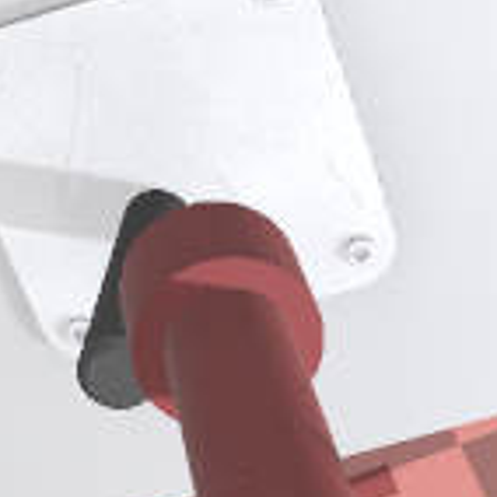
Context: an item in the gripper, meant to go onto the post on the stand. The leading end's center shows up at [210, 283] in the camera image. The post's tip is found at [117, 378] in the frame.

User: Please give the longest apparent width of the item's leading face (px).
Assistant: 181
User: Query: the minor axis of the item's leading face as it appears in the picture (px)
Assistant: 161
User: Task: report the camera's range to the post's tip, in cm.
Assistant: 19.2 cm
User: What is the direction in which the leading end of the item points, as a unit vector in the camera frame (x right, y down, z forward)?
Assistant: [-0.22, -0.44, 0.87]
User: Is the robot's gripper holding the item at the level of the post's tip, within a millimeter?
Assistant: no
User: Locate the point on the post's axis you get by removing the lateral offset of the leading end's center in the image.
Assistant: [109, 406]
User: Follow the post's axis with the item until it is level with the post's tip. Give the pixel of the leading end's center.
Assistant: [214, 257]
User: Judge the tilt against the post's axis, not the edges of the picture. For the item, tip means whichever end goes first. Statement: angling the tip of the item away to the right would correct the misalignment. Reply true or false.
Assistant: true
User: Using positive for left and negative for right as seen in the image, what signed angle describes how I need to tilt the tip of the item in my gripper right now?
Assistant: -11.3°
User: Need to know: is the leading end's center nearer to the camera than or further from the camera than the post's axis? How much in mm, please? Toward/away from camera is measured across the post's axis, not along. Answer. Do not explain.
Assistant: 17.6 mm nearer
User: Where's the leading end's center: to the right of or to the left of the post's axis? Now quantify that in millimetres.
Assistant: 7.7 mm right
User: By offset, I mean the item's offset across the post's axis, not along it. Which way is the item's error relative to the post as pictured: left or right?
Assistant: Right
